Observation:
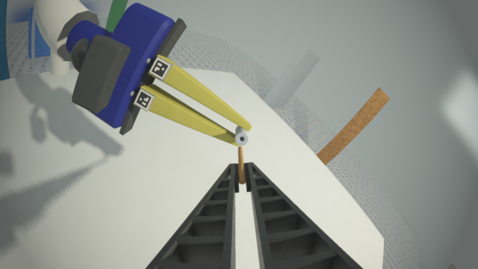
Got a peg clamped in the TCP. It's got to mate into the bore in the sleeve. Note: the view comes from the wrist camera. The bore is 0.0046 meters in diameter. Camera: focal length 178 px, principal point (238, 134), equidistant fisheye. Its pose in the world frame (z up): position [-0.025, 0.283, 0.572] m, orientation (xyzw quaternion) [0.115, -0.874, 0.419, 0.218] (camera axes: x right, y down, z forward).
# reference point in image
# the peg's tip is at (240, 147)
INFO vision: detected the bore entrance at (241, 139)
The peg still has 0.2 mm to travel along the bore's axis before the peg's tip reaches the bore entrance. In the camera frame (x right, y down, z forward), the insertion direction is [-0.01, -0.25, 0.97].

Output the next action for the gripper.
Move the peg 0.23 cm right and 0.84 cm towards the camera. Then slide it straight in.
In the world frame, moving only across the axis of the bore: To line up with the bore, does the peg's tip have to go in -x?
no
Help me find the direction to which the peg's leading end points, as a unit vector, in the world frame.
[-0.17, -0.91, -0.38]
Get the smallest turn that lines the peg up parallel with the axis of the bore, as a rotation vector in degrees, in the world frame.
[0, 0, 0]
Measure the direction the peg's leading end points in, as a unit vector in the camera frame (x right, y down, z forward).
[-0.01, -0.25, 0.97]
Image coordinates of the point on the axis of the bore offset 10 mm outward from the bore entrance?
(242, 142)
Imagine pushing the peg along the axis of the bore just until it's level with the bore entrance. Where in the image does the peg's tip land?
(240, 147)
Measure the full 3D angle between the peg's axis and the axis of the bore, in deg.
0°
